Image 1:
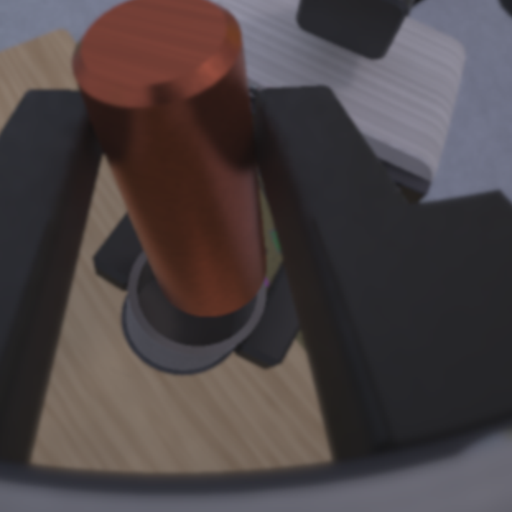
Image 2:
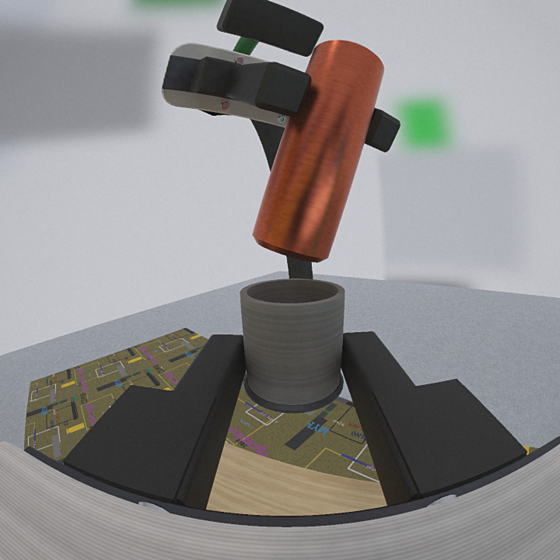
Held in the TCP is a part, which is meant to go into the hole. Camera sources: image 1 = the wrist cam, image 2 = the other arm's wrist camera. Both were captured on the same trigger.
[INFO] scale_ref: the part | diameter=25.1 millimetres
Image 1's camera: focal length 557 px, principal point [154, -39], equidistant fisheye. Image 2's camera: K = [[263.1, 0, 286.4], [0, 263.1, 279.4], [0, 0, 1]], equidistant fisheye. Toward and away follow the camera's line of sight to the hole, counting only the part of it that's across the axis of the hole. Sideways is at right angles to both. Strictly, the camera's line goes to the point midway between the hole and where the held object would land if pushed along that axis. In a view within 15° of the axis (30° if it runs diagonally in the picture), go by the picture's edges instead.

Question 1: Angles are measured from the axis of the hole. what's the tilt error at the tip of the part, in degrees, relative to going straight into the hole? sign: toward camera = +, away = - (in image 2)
-2°

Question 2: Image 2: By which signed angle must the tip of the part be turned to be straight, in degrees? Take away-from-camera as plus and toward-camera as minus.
-2°

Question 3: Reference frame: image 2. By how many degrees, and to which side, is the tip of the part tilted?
18° to the left

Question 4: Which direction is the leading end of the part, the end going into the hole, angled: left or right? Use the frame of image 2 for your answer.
left

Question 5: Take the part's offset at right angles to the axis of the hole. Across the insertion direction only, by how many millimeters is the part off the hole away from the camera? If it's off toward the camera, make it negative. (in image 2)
-1.8 mm

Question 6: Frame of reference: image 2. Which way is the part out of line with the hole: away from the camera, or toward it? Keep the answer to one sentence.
It is out of line toward the camera.
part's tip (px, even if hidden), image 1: [212, 271]
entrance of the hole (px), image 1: [198, 289]
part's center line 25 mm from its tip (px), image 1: [198, 215]
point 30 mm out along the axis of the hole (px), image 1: [216, 252]
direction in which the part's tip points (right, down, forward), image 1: [0.19, 0.85, 0.49]
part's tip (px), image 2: [288, 251]
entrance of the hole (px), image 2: [292, 289]
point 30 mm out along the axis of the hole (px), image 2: [290, 197]
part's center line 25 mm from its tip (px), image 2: [312, 175]
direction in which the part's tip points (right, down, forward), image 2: [-0.29, 0.93, 0.24]
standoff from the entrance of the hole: 13.0 mm
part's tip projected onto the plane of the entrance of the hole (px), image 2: [289, 291]
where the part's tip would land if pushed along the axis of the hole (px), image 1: [205, 285]
